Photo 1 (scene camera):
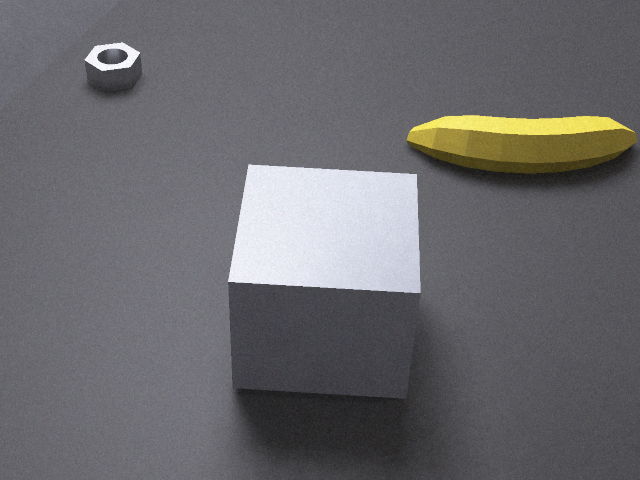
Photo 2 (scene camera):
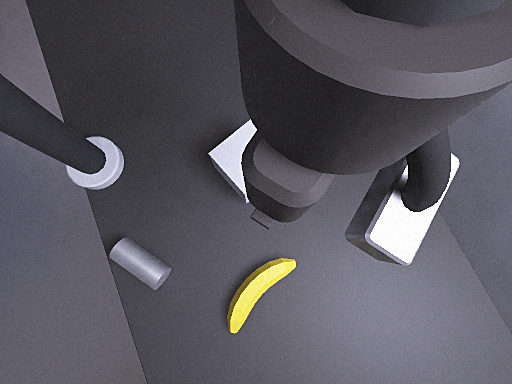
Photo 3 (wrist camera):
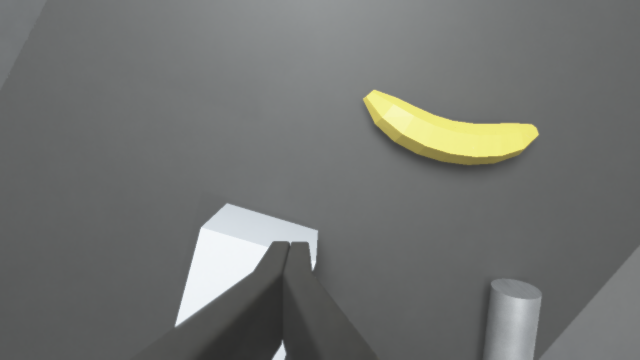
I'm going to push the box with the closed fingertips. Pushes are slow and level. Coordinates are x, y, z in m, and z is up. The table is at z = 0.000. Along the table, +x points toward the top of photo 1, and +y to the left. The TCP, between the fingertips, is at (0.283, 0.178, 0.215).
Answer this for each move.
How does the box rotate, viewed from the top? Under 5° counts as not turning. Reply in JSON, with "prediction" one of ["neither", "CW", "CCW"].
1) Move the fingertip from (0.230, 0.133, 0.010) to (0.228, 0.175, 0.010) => {"prediction": "CCW"}
